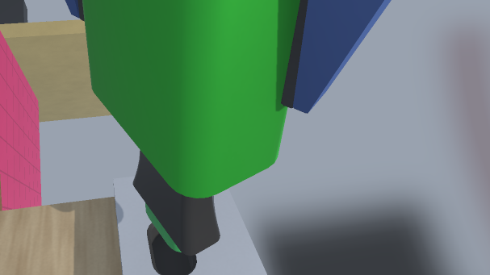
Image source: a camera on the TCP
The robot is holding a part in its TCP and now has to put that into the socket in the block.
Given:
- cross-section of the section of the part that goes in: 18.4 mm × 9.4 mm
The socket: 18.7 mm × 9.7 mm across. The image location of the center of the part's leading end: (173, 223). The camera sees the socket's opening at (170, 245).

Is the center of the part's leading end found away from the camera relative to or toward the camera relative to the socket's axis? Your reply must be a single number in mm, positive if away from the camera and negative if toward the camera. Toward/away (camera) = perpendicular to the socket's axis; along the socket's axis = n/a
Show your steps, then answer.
Tip at (173, 223), socket at (170, 245)
Gap along the axis ≈ 10.8 mm
Pushed straight in, it lands at (173, 254)
Its miss has a component of 8.6 px toward the camera
Scale that way ≈ 3.06 px/mm
Offset = 8.6 / 3.06 = 2.8 mm
Answer: -2.8
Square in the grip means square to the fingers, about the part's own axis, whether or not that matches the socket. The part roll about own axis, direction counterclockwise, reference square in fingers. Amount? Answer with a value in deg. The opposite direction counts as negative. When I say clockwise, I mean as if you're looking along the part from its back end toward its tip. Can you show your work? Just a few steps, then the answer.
Across its tip, its midline runs from (158, 231) to (188, 215)
Square in the fingers, that would run from (162, 235) to (184, 211)
So it's rolled about 20° clockwise
Answer: -20
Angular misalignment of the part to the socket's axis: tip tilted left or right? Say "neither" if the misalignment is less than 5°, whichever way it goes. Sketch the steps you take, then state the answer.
Tip at (173, 223)
50 mm back along its center line: (177, 50)
If it were straight, that would be at (174, 36)
The difference has a component of 2.9 px right
At about 5.18 px/mm, that's 2.9 / 5.18 = 0.6 mm
Its back end leans asin(0.6 / 50) = 1° that way, so its tip points left
Answer: neither
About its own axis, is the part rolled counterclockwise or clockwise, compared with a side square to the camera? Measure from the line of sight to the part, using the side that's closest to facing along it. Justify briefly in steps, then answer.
Across its tip, its midline runs from (158, 231) to (188, 215)
Square to the camera, that would run from (155, 222) to (191, 223)
So it's rolled about 34° counterclockwise
Answer: Counterclockwise
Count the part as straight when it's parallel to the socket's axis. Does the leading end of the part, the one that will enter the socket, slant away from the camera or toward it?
away
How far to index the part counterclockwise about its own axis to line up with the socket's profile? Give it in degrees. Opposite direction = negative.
-22
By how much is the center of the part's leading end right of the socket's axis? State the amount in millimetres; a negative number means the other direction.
0.6
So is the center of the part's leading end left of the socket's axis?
No
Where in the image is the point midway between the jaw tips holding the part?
(181, 50)
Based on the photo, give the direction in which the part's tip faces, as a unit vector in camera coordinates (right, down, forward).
[-0.01, 0.84, 0.55]
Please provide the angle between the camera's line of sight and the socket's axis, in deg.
42°
